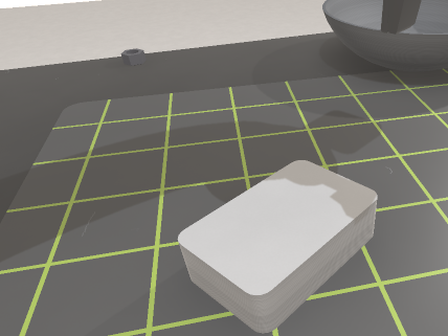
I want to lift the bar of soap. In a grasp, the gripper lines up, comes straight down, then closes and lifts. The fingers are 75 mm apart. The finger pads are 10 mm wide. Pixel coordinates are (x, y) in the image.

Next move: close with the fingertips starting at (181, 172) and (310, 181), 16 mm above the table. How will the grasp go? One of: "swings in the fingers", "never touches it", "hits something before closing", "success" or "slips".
hits something before closing
